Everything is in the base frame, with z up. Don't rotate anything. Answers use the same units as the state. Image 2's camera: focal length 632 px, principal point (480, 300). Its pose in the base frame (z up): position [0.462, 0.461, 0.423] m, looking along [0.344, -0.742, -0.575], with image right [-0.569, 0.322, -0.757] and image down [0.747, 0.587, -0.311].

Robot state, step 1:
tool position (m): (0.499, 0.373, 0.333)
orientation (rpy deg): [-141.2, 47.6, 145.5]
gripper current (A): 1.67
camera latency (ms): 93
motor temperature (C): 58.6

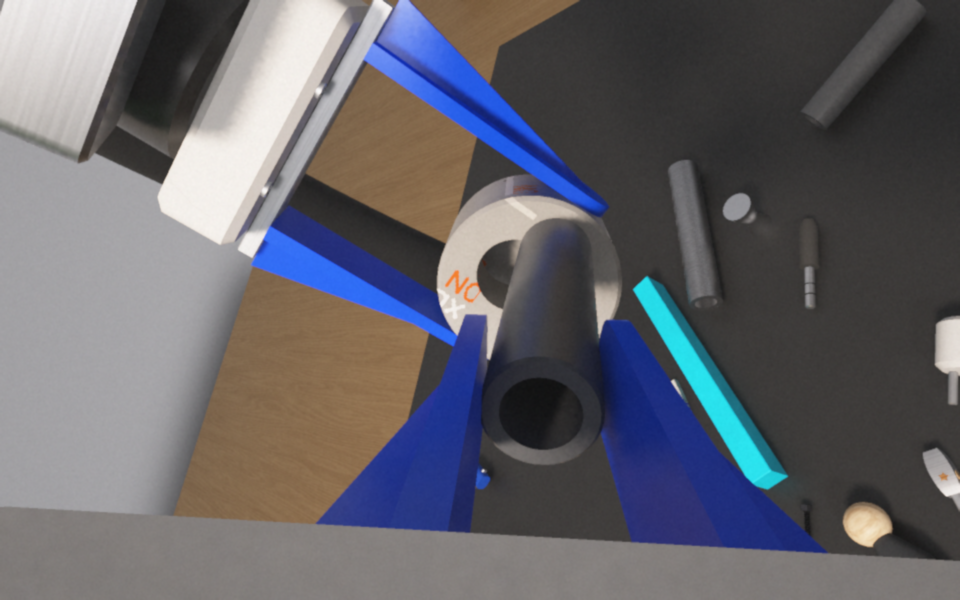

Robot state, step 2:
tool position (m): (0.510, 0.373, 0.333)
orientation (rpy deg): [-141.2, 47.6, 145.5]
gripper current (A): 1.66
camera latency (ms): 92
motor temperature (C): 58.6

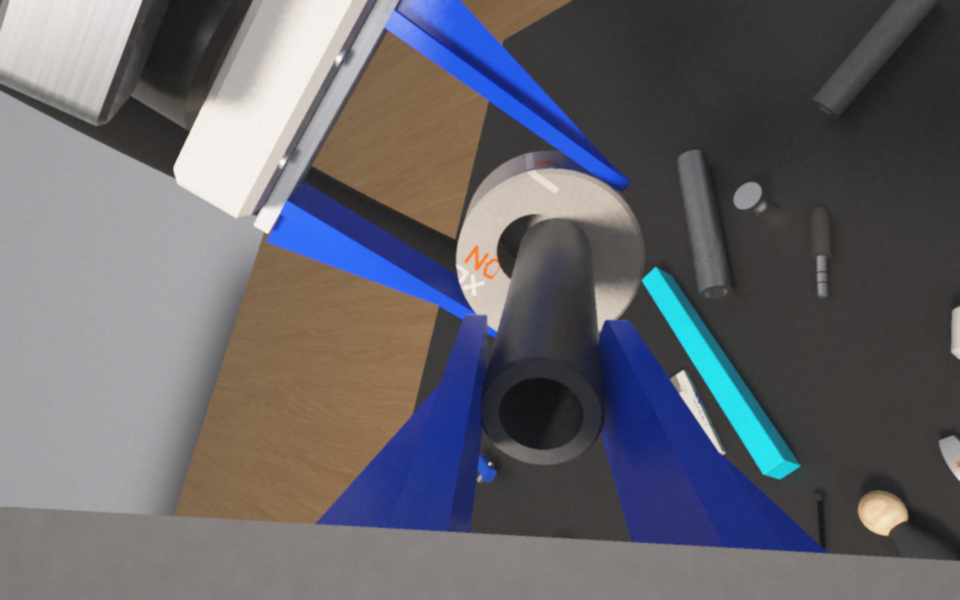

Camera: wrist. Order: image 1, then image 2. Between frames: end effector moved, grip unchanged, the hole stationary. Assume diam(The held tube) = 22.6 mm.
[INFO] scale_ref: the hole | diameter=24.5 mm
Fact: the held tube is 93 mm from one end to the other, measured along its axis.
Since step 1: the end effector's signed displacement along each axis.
(0.011, 0.000, 0.000)

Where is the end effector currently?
(0.510, 0.373, 0.333)

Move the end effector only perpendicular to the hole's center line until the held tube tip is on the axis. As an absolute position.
(0.514, 0.371, 0.338)

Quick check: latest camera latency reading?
92 ms
